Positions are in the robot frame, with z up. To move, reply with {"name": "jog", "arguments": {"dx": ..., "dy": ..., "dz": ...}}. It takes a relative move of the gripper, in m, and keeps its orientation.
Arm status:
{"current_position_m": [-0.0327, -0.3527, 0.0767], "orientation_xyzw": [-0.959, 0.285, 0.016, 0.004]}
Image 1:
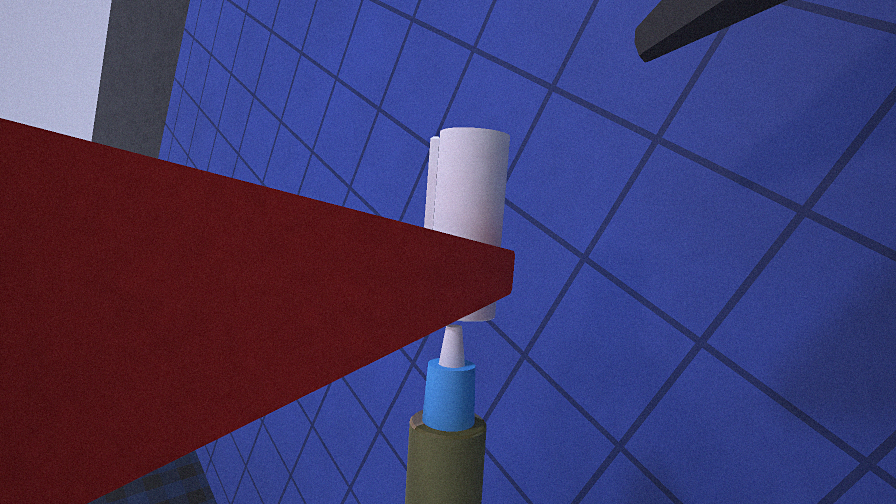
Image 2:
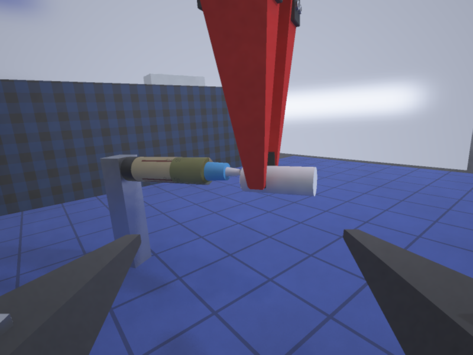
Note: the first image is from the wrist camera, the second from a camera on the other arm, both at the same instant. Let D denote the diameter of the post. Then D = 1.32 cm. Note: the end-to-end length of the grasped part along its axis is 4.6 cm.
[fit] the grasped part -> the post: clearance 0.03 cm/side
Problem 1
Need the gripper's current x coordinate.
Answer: -0.0327
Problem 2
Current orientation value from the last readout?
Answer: [-0.959, 0.285, 0.016, 0.004]
